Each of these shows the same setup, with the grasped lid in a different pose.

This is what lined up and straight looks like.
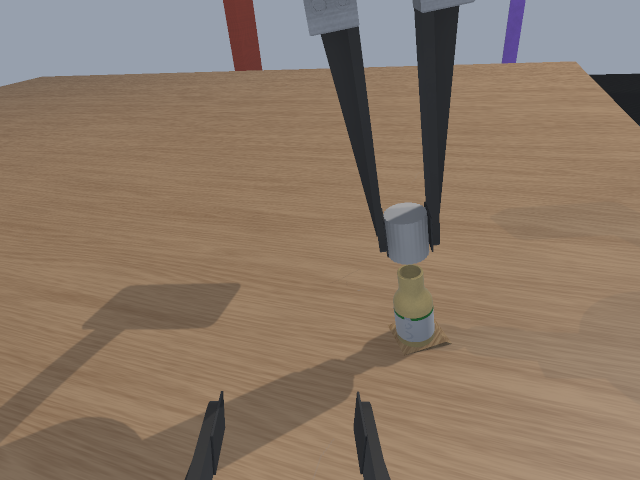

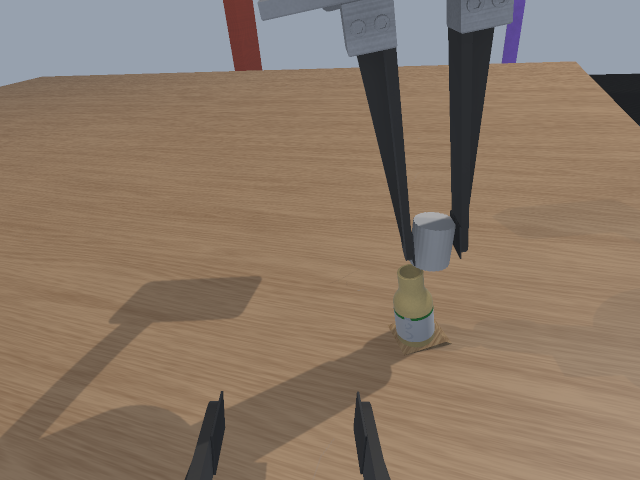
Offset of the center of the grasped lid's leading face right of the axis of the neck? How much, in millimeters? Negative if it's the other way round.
9.4

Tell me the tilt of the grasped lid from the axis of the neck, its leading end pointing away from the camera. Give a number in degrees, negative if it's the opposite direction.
-4.9

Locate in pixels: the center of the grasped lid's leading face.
(428, 260)

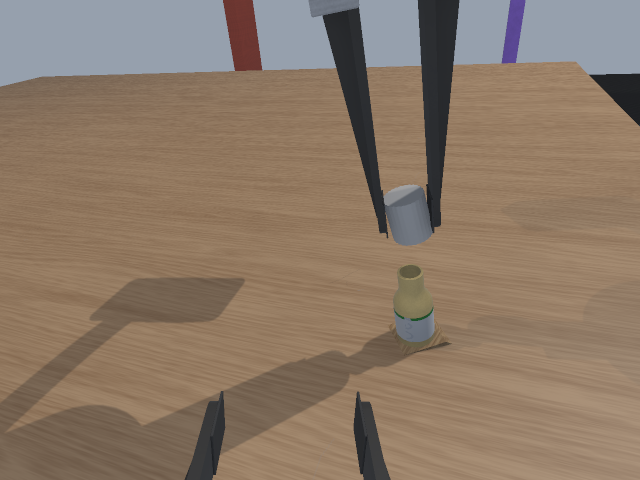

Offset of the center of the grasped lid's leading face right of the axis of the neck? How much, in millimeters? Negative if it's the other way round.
2.9

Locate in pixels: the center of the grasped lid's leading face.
(412, 233)
